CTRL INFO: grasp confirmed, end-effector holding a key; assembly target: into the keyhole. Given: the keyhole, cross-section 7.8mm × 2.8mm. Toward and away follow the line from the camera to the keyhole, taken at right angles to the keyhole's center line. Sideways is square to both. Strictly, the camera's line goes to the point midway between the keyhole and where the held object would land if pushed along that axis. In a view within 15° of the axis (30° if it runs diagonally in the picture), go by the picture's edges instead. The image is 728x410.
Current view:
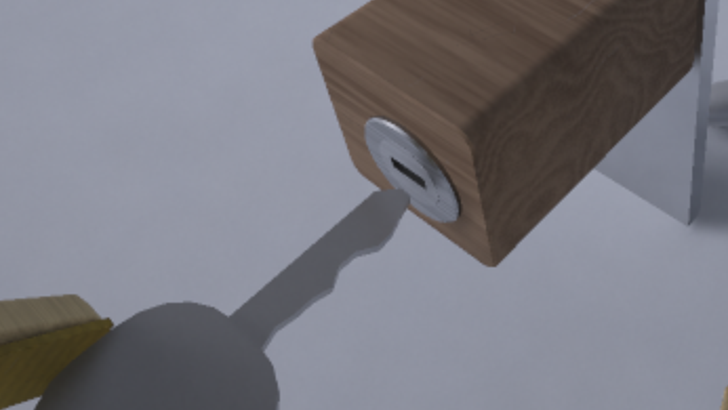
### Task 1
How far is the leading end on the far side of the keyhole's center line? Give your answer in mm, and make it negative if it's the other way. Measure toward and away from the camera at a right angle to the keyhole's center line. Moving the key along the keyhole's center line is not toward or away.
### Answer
3

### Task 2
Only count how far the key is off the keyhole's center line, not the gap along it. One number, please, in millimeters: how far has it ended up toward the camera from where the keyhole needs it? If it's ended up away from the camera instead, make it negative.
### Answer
-3 mm

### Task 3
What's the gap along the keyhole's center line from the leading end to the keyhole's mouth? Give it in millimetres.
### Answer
2 mm

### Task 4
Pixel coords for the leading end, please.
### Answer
[405, 195]

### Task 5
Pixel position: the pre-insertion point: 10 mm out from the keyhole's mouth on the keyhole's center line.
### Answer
[357, 215]

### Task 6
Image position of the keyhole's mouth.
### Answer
[408, 173]

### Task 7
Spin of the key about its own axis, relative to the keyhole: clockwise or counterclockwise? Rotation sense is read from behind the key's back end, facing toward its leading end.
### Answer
clockwise

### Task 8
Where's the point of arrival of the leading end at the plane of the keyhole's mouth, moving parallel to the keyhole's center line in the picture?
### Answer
[413, 189]

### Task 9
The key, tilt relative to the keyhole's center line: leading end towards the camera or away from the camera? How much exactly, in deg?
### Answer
1° away

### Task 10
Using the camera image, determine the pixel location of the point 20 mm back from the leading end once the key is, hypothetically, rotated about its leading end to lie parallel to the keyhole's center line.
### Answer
[299, 286]
